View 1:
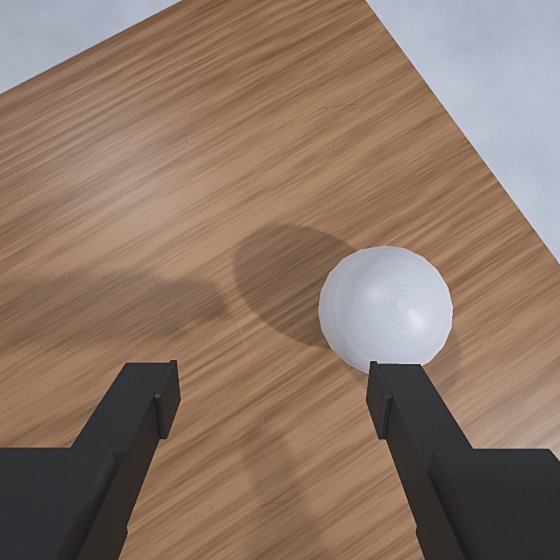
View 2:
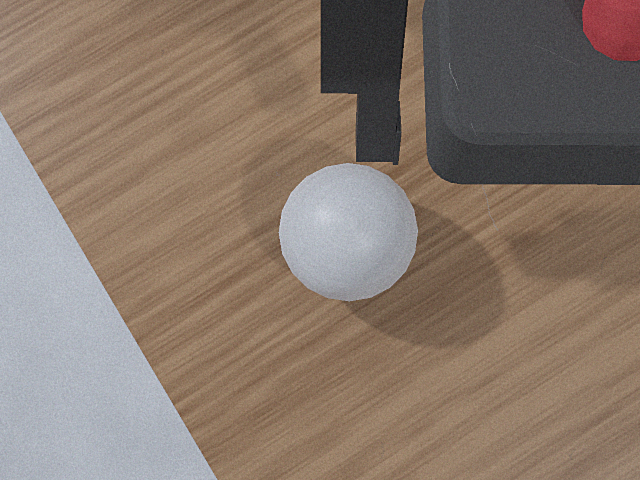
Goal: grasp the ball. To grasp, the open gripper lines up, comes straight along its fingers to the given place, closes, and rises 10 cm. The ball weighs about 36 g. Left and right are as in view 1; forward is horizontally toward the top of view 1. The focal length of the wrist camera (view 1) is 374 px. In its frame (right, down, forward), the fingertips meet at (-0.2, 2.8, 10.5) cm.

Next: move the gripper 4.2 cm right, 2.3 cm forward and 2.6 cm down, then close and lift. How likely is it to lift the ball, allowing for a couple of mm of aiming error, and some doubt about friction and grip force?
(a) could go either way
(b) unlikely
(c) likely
c

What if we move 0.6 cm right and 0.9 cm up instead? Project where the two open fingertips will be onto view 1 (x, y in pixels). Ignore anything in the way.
(193, 384) and (398, 384)

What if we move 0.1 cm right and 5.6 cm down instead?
(214, 364) and (337, 365)
